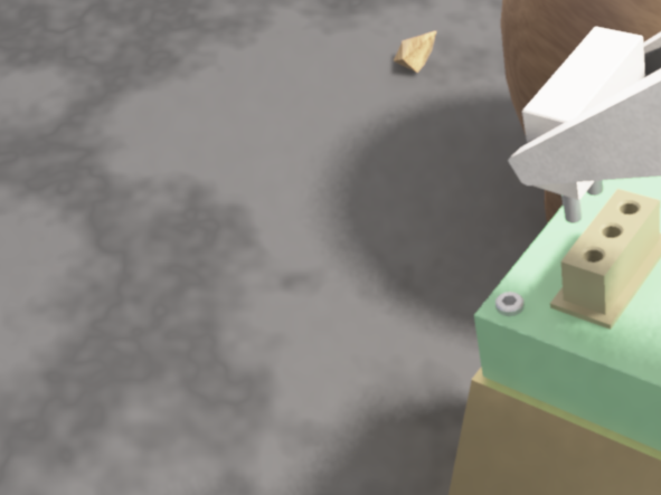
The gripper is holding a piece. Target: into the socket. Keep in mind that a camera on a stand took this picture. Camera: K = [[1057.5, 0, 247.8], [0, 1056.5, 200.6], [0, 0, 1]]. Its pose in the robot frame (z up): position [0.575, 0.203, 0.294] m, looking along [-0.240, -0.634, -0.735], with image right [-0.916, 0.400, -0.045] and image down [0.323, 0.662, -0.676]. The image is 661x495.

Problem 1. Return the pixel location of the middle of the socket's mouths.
[611, 230]
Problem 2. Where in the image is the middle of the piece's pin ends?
[594, 190]
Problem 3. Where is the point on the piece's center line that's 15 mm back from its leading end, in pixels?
[588, 130]
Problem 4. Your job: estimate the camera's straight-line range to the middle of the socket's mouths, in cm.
23.0 cm
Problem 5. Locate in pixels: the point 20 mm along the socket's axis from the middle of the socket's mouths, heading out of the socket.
[609, 153]
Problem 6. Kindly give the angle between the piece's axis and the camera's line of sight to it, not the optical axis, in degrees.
46.0
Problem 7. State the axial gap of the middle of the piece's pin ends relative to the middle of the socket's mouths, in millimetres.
18.7
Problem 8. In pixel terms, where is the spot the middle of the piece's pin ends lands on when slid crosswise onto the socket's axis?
[609, 158]
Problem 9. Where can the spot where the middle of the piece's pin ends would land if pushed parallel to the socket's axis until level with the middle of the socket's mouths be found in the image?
[597, 261]
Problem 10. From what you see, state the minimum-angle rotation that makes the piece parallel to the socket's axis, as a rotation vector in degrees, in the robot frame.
[2, -4, -1]
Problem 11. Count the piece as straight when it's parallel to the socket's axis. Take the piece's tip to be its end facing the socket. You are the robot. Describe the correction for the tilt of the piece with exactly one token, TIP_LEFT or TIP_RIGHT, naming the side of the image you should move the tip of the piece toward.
TIP_LEFT
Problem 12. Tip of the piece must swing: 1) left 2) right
1
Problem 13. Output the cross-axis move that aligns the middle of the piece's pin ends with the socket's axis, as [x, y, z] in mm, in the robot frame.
[-7.8, -5.9, -0.4]
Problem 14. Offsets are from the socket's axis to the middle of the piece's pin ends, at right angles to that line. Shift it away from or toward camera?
Away
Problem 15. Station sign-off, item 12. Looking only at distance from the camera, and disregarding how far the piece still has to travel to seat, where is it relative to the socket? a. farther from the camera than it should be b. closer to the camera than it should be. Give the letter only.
b
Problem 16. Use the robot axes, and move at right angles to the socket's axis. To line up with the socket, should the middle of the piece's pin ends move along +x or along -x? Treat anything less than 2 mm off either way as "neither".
-x
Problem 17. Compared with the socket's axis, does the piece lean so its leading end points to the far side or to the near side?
far side
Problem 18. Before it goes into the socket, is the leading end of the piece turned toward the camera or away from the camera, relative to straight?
away
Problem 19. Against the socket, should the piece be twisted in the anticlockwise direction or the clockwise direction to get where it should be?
anticlockwise
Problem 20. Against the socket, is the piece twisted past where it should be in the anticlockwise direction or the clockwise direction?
clockwise
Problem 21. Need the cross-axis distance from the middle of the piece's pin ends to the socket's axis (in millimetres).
9.8
